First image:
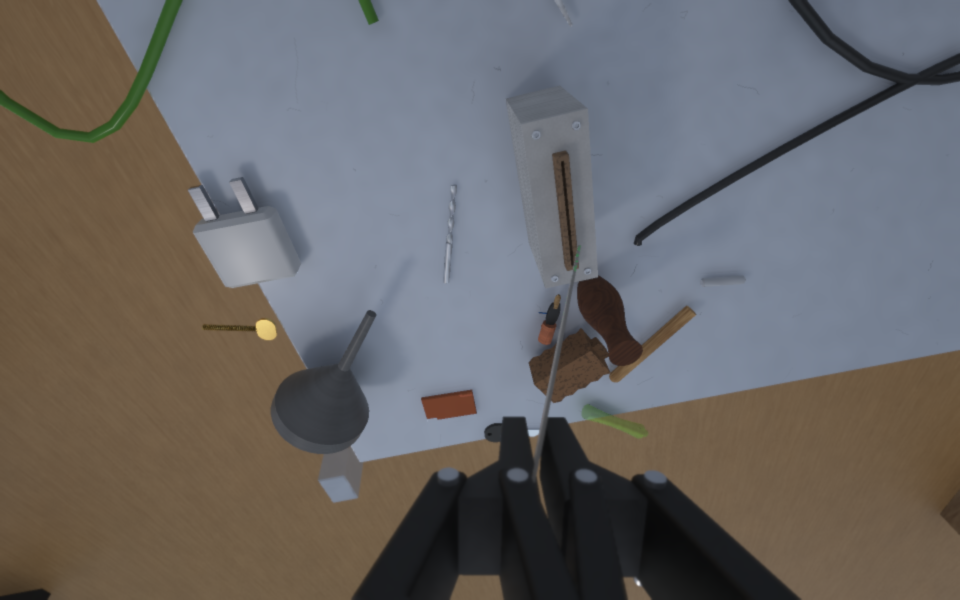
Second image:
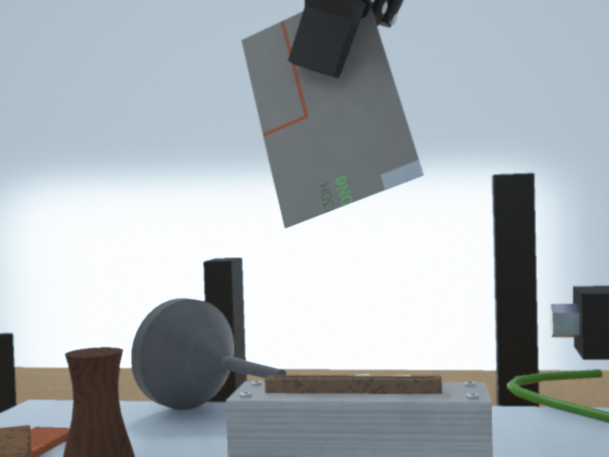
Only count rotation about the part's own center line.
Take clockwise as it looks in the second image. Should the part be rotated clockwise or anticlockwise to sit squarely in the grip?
anticlockwise
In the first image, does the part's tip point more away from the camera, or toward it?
away
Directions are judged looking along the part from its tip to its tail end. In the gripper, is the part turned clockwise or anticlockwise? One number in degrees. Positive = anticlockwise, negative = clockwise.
-2
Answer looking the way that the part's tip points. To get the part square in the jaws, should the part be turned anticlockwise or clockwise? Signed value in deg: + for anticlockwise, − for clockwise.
-2
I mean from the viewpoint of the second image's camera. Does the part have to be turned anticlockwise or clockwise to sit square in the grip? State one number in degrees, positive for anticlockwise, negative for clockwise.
2
